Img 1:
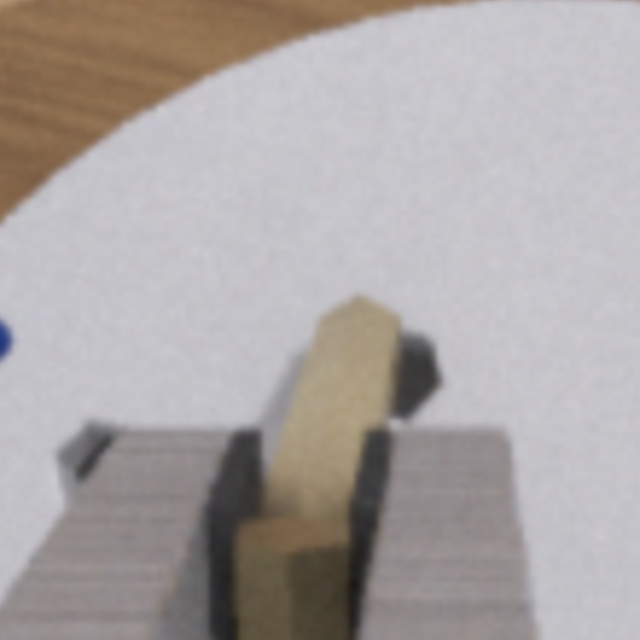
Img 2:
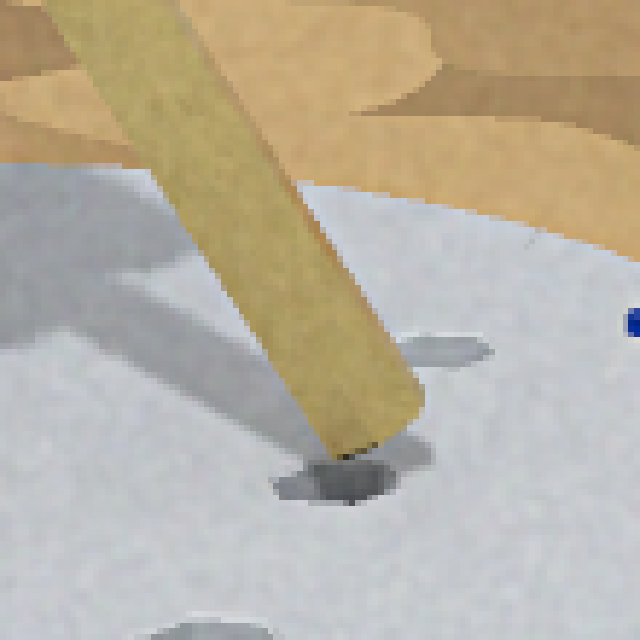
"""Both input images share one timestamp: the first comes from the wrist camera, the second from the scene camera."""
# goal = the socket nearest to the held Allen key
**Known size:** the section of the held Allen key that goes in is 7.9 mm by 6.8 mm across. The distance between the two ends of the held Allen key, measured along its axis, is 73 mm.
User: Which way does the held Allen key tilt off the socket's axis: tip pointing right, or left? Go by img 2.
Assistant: right
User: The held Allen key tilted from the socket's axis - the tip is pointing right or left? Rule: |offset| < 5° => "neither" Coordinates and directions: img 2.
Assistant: right
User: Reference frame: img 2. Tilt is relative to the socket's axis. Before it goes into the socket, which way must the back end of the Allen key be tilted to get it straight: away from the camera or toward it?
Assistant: The back end must be tilted 7° toward the camera.
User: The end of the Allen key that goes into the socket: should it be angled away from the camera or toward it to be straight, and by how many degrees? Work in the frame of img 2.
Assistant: Away from the camera, 7°
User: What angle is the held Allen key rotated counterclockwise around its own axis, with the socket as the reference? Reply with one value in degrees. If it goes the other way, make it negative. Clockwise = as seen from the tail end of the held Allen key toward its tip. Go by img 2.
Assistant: -17
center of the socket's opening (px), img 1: (393, 374)
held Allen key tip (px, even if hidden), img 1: (360, 337)
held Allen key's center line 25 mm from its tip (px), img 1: (341, 411)
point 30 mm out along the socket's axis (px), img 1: (300, 268)
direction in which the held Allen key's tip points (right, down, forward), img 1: [0.02, -0.29, 0.96]
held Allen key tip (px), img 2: (383, 431)
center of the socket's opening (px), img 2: (334, 480)
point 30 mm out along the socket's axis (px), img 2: (322, 33)
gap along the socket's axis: 3.1 mm
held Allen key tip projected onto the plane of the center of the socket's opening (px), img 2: (384, 476)
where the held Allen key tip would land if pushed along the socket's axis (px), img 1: (369, 346)
